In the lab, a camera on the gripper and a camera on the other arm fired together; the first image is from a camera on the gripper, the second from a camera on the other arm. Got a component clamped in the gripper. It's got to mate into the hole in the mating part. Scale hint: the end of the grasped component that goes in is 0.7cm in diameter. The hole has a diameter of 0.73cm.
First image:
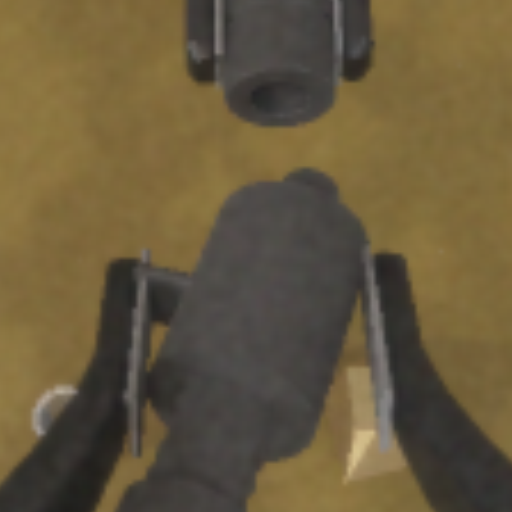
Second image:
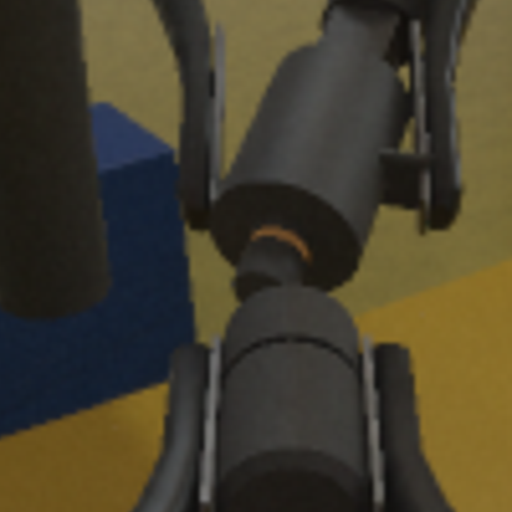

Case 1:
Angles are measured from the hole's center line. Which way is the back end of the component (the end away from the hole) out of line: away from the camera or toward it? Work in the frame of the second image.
Toward it
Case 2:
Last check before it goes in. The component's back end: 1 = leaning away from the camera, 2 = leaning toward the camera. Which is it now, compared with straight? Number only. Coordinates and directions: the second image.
2
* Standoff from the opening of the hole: 1.18 cm
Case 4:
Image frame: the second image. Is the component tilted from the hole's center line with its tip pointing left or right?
Left
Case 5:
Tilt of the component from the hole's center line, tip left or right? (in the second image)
Left
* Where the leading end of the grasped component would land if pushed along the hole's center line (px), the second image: (259, 353)
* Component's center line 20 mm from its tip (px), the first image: (266, 311)
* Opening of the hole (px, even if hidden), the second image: (291, 340)
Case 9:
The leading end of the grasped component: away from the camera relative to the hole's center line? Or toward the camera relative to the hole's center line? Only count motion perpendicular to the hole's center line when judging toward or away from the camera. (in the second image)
Away
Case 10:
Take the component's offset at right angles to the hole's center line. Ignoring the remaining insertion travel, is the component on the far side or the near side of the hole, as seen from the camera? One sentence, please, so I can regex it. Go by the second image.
It is on the far side.
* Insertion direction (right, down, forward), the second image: [-0.01, 0.40, -0.91]
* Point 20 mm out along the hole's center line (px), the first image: (286, 245)
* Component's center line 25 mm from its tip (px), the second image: (322, 145)
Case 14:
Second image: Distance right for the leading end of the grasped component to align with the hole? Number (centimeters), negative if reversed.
0.32
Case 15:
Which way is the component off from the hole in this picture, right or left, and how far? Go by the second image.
Left, 3.2 mm
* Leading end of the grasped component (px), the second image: (261, 294)
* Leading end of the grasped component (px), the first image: (311, 189)
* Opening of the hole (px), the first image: (280, 99)
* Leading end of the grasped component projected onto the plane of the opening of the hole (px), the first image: (307, 106)
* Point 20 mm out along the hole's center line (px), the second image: (290, 244)
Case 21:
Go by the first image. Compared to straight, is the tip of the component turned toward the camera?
No
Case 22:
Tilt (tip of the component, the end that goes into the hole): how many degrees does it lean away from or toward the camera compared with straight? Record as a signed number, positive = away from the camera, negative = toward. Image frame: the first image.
18°
